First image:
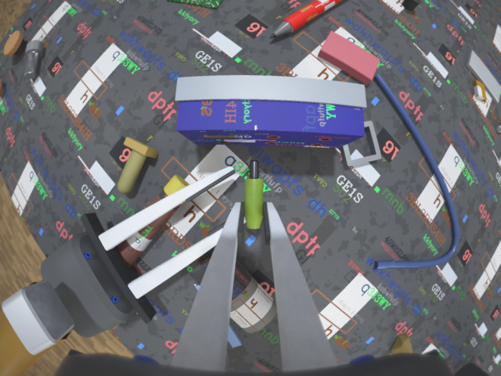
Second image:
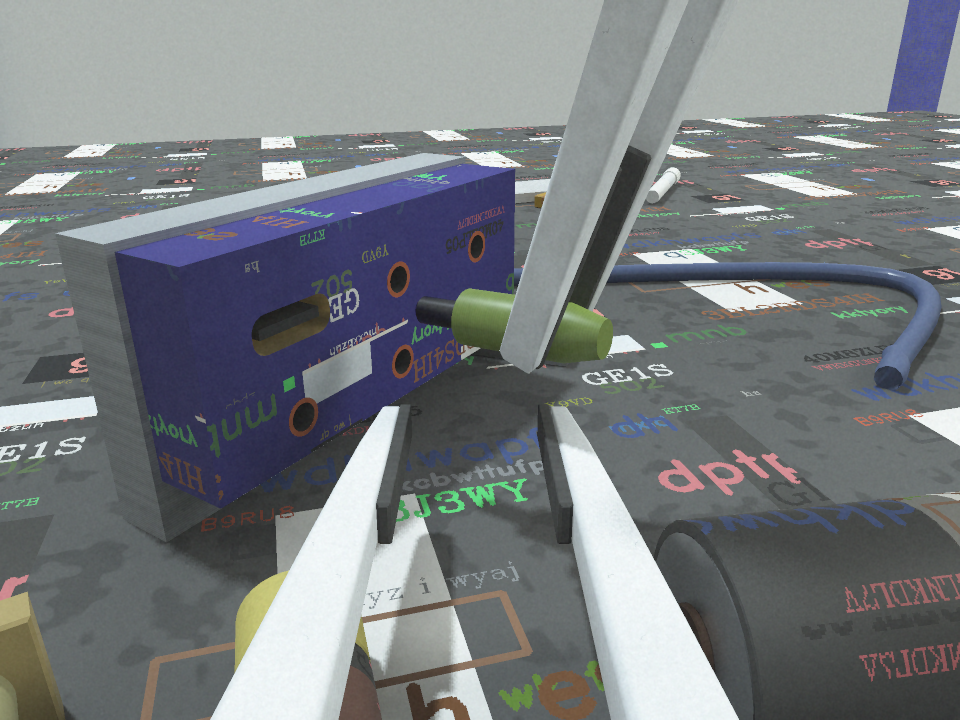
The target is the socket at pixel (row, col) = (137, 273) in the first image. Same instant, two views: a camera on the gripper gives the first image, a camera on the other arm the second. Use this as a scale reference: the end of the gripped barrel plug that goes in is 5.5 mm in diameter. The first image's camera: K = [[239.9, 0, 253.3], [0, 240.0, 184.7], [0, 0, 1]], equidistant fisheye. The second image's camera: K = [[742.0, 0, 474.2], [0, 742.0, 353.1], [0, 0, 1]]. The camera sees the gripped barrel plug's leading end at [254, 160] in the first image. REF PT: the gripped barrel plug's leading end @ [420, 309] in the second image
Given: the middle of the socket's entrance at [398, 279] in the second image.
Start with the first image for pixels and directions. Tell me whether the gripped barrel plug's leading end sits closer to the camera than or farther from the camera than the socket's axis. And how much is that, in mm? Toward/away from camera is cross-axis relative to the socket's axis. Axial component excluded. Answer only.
Farther, 0.4 mm

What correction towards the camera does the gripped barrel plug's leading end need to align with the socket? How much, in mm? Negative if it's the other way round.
0.4

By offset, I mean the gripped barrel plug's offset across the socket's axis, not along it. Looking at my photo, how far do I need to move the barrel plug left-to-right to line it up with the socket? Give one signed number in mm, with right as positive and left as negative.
+10.9 mm

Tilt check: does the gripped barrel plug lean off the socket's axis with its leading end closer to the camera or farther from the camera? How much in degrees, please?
Farther, 3 degrees
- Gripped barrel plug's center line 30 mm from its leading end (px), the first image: [253, 212]
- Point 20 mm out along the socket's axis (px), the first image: [272, 170]
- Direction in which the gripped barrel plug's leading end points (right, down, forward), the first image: [0.01, -1.00, 0.06]
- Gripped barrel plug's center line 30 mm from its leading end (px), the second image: [556, 331]
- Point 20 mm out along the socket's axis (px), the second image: [475, 294]
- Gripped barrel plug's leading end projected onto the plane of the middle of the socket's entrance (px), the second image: [366, 296]
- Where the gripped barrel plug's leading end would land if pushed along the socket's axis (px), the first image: [254, 136]

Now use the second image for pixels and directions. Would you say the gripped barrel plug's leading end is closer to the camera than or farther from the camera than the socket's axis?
Closer

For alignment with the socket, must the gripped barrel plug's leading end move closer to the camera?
No

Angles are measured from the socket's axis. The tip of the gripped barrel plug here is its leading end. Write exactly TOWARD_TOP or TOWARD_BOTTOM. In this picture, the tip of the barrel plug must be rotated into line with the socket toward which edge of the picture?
TOWARD_TOP

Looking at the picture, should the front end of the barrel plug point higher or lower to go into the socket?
higher
